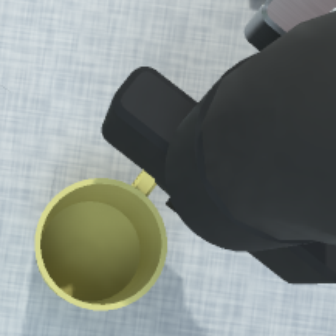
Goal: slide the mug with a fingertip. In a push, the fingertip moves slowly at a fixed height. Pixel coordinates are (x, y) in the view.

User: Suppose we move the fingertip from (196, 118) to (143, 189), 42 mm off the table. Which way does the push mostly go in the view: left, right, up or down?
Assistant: down

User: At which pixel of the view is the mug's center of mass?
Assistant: (99, 241)

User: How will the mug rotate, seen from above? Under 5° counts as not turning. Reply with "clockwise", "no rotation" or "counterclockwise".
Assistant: no rotation
